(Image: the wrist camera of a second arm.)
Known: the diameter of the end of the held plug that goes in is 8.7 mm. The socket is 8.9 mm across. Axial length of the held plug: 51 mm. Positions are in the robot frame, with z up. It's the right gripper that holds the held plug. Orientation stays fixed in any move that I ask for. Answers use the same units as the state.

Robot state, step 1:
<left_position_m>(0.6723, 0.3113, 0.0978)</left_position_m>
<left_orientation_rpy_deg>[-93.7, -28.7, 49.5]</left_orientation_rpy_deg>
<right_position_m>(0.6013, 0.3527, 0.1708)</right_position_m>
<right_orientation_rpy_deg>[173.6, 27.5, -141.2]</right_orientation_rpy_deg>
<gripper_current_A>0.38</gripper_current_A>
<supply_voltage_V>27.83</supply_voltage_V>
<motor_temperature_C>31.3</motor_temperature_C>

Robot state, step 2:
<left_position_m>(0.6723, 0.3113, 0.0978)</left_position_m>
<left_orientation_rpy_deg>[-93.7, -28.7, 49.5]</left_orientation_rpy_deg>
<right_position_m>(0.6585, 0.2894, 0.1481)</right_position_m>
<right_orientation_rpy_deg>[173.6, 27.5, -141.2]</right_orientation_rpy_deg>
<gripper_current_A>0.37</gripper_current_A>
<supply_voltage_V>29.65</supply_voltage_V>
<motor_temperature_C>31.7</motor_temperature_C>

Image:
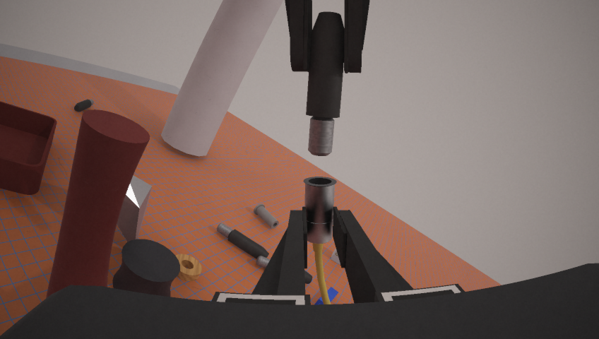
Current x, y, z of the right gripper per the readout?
(0.6585, 0.2894, 0.1481)

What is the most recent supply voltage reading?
29.65 V
